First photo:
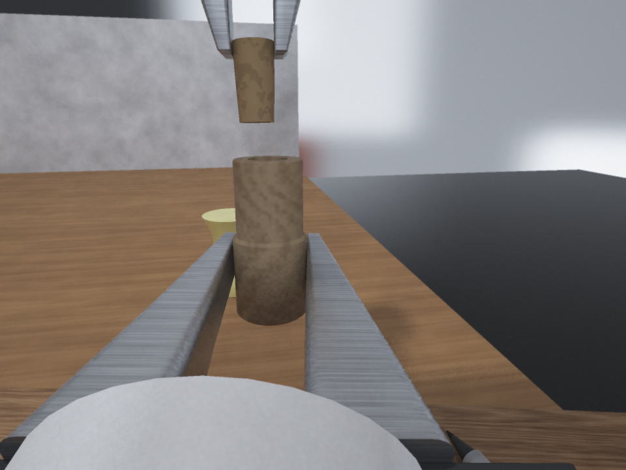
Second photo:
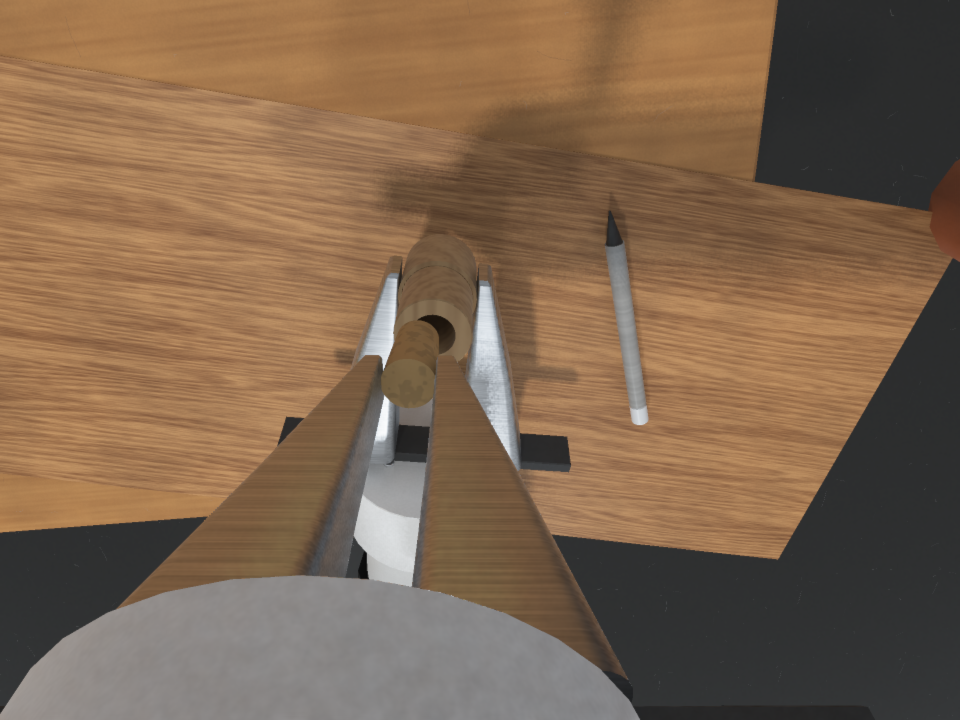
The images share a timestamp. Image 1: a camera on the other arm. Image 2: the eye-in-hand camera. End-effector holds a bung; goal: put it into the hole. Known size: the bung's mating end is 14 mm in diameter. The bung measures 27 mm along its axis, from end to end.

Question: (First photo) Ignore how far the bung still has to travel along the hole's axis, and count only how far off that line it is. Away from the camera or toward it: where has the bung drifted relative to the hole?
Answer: Away from it
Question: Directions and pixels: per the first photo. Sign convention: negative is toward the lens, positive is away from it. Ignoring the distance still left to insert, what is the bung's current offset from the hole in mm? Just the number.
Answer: 5
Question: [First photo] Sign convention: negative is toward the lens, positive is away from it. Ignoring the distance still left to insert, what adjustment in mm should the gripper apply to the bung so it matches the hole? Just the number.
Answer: -5
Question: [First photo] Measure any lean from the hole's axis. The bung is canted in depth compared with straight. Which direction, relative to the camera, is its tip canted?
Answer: Toward the camera
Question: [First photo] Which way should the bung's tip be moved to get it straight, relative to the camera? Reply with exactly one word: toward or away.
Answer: away
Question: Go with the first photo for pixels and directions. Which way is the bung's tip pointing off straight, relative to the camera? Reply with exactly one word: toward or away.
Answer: toward
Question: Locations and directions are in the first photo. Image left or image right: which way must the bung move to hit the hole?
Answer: Image right
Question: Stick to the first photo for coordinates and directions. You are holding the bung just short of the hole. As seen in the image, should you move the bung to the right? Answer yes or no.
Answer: Yes
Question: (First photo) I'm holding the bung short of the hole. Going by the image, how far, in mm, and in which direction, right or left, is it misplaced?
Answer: 3 mm, left
